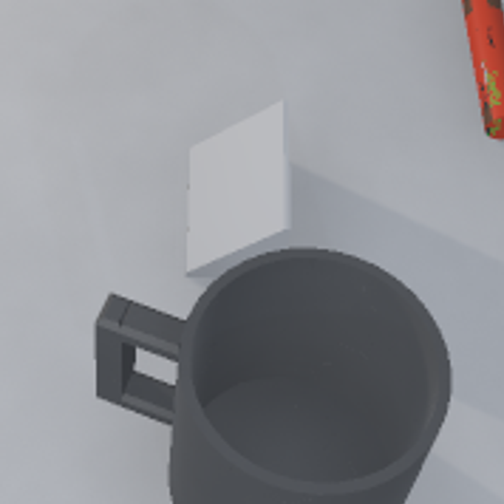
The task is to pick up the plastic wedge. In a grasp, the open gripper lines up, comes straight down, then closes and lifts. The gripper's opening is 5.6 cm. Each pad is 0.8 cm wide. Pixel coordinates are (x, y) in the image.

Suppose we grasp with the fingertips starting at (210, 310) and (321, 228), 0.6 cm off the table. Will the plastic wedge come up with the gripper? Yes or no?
No
